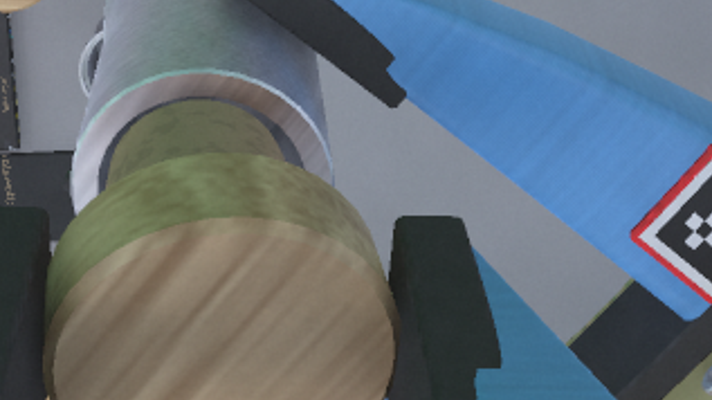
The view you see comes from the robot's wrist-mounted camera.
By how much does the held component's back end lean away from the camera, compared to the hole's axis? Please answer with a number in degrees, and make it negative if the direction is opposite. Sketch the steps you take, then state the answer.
If it were straight, the held component would be seen about 29° from end-on
It's seen about 33° from end-on
Its back end leans 33 - 29 = 4° further from the camera, so its leading end points nearer to the camera
=> 4
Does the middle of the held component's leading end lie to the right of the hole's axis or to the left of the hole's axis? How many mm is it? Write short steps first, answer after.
Leading end at [196, 176], hole at [202, 191]
Gap along the axis ≈ 1.4 mm
Pushed straight in, it lands at [196, 170]
Its miss has a component of 6.8 px to the left
Scale that way ≈ 8.54 px/mm
Offset = 6.8 / 8.54 = 0.8 mm
=> Left, 0.8 mm
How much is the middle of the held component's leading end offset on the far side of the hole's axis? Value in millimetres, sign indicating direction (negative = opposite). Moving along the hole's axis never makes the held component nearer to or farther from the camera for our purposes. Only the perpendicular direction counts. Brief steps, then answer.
Leading end at [196, 176], hole at [202, 191]
Gap along the axis ≈ 1.4 mm
Pushed straight in, it lands at [196, 170]
Its miss has a component of 20.7 px nearer to the camera
Scale that way ≈ 7.45 px/mm
Offset = 20.7 / 7.45 = 2.8 mm
=> -2.8
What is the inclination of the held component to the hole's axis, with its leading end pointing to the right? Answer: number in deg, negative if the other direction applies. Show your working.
Leading end at [196, 176]
30 mm back along its center line: [221, 344]
If it were straight, that would be at [186, 330]
The difference has a component of 35.7 px to the right
At about 10.59 px/mm, that's 35.7 / 10.59 = 3.4 mm
Its back end leans asin(3.4 / 30) = 7° that way, so its leading end points to the left
=> -7
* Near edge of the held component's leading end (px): [201, 99]
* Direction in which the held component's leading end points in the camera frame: [-0.09, -0.49, 0.87]
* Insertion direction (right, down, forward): [0.02, -0.44, 0.90]
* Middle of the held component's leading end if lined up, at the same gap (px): [201, 197]
